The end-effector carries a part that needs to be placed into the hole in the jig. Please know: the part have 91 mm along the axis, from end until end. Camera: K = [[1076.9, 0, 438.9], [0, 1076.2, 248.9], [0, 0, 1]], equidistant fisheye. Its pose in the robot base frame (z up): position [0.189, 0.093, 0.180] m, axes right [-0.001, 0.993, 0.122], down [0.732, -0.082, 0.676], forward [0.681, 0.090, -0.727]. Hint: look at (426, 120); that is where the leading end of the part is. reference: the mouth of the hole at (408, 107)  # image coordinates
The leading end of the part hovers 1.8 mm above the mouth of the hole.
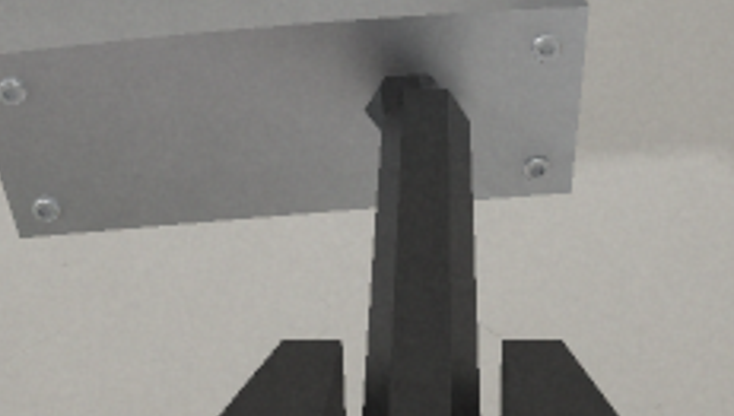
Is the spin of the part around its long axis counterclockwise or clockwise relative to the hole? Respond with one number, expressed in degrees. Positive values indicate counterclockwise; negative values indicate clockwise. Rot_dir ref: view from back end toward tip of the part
0

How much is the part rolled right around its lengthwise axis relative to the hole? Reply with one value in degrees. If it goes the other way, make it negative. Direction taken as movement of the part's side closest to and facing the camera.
0

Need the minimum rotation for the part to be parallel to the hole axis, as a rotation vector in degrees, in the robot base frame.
[-7, 1, 0]

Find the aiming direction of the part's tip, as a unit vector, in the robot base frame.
[0.02, 0.12, -0.99]

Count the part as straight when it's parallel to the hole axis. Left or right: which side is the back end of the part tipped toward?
Left

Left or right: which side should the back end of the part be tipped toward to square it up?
Right

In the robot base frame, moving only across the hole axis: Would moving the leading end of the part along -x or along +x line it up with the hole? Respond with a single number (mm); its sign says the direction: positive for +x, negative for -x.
-1

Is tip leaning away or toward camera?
away

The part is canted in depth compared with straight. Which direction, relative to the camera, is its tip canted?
Away from the camera

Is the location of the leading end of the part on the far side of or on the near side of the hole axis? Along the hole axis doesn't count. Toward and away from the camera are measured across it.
far side

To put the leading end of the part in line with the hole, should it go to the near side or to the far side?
near side

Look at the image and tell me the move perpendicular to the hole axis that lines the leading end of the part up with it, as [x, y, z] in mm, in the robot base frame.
[-1.0, -2.2, 0.0]

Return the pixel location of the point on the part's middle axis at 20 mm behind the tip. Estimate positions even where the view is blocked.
(424, 217)

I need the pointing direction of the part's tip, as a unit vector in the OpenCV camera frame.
[0.00, -0.67, 0.75]

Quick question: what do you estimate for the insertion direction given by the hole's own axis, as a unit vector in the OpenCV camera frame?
[-0.12, -0.68, 0.73]

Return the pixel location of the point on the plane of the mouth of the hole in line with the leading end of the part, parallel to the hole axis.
(424, 112)
